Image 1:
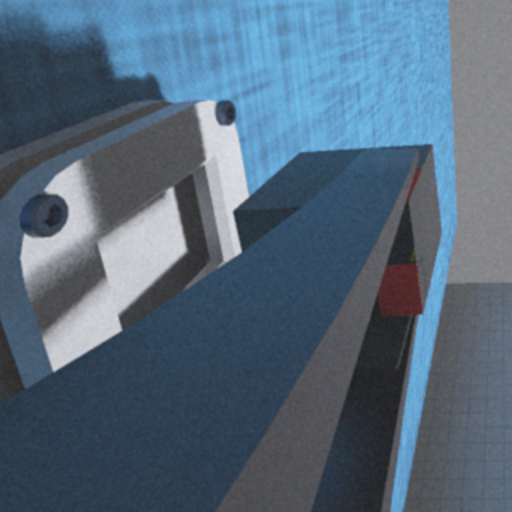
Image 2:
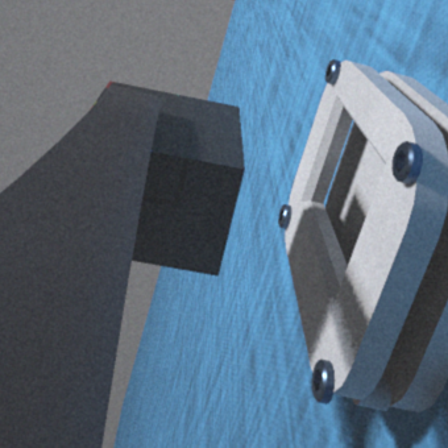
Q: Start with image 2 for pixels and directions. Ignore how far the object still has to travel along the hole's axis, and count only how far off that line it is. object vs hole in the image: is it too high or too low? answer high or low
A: low
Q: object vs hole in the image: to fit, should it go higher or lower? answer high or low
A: high
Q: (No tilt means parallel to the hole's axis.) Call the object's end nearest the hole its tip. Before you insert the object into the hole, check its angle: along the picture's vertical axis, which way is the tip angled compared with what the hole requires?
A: Up
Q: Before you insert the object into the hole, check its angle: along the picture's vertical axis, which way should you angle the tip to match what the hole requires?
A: Down
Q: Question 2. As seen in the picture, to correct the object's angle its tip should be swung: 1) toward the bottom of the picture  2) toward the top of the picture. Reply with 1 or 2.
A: 1
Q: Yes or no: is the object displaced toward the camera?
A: No
